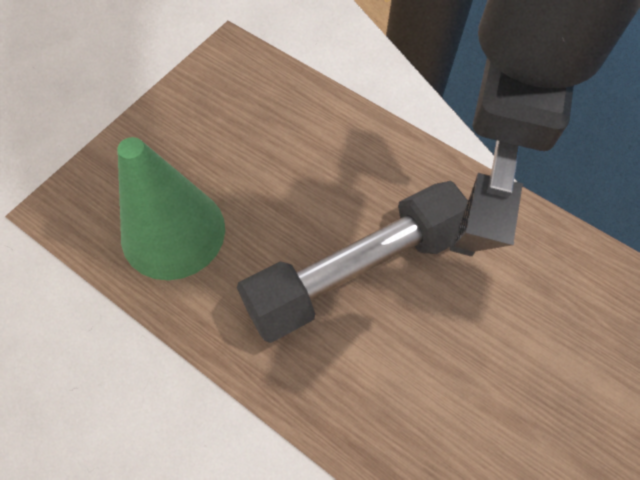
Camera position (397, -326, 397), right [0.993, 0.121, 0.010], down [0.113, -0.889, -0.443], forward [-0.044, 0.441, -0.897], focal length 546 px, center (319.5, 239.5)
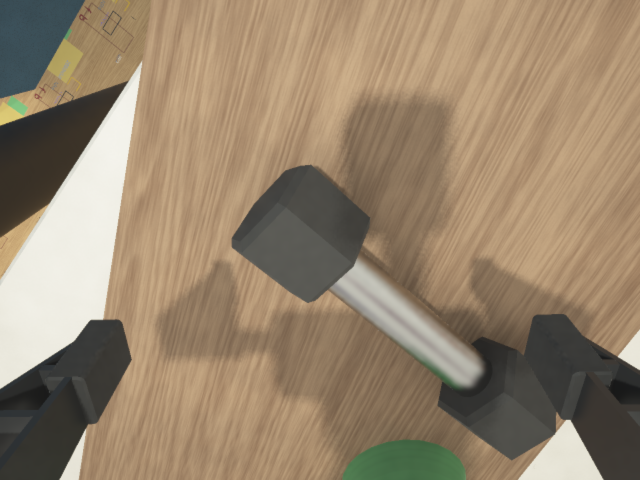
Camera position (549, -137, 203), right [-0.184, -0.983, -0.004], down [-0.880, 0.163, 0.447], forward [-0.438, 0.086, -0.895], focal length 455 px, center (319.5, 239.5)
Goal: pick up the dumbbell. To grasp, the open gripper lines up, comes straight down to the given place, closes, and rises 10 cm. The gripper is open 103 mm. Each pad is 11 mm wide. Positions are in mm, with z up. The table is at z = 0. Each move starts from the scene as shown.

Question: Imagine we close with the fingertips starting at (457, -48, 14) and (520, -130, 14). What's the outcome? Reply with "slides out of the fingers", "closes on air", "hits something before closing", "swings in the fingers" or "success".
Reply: closes on air

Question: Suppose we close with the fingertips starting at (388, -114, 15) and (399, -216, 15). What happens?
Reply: It swings in the fingers, since they grip too far from its center of mass.
